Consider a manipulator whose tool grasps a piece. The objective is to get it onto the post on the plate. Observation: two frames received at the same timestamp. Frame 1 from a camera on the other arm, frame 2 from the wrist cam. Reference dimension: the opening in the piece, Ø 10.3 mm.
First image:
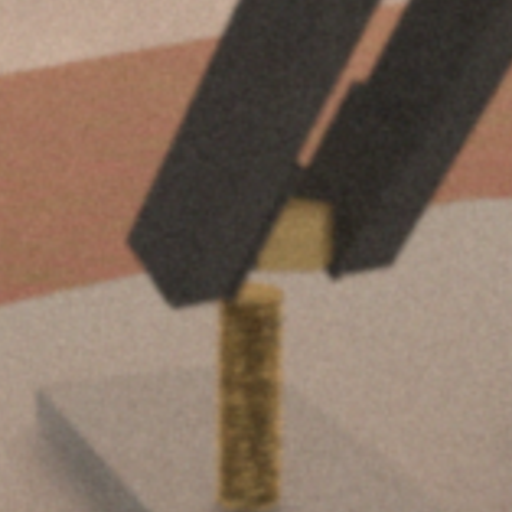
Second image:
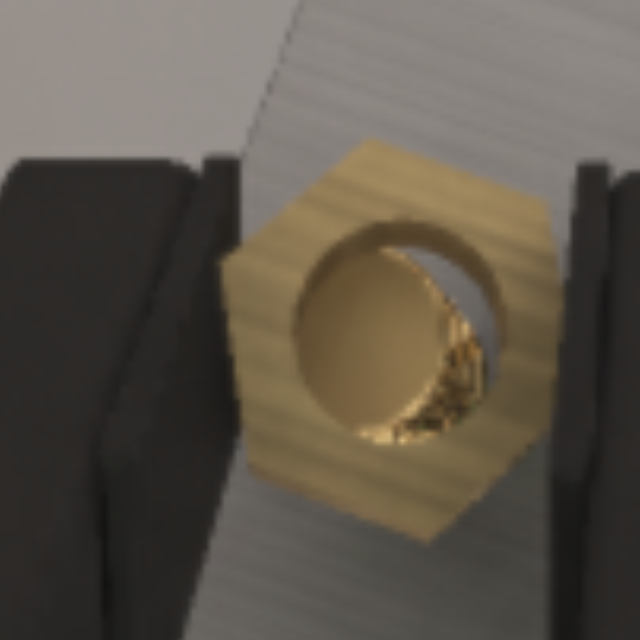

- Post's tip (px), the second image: [354, 337]
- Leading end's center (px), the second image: [397, 351]
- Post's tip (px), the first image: [250, 290]
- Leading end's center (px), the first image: [269, 263]
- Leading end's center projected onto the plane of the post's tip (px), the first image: [268, 288]

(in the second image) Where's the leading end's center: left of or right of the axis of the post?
Right

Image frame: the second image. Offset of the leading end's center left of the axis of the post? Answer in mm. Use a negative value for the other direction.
-2.6
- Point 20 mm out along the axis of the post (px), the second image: [307, 302]
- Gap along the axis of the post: 3.8 mm

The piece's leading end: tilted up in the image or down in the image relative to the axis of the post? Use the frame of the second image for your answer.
Down

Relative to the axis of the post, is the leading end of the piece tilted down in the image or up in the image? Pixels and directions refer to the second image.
Down
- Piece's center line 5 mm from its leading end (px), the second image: [399, 338]
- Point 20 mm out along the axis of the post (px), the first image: [251, 155]

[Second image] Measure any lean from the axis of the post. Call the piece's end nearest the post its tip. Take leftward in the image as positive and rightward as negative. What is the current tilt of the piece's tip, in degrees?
6°

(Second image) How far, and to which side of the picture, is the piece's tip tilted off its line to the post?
6° to the left
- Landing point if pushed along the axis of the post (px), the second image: [404, 356]

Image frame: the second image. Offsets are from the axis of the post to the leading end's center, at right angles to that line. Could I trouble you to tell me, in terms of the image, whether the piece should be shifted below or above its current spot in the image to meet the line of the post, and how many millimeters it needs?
Above, 1.0 mm
